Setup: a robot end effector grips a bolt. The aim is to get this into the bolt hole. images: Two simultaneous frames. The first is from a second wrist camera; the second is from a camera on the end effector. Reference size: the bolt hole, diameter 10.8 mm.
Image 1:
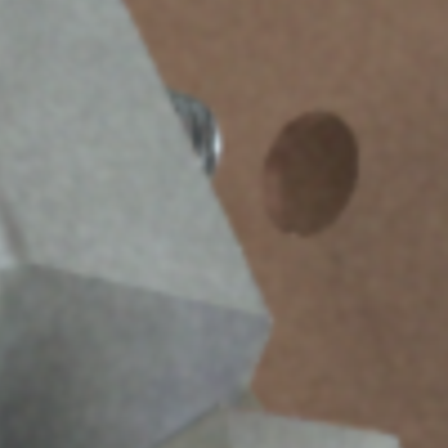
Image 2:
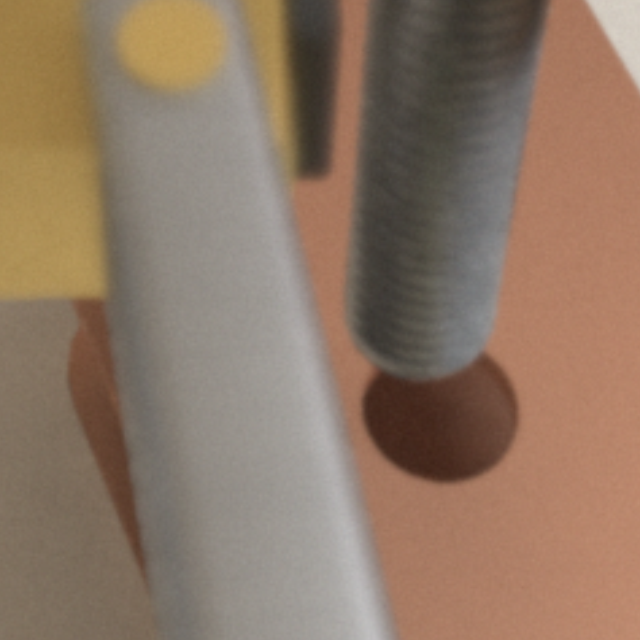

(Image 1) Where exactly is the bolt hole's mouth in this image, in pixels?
(309, 173)

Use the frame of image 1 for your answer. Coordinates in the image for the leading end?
(181, 156)

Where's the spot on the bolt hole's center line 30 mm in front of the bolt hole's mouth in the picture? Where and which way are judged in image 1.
(60, 90)

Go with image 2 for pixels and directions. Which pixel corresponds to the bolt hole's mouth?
(440, 408)

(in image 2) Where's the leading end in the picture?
(417, 313)

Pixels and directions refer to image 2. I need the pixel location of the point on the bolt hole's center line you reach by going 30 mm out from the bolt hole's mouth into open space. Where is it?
(490, 183)

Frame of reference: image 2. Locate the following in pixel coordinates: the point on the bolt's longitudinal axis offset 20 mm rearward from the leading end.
(438, 152)

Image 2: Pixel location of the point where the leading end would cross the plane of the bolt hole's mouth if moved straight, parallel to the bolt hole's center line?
(399, 407)

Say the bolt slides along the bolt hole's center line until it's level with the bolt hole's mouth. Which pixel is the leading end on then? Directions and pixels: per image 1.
(285, 190)

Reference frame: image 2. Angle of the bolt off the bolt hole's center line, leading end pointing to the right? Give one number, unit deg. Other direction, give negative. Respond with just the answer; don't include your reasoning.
2

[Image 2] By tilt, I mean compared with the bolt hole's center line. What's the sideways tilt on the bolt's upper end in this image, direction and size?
Left, 2°
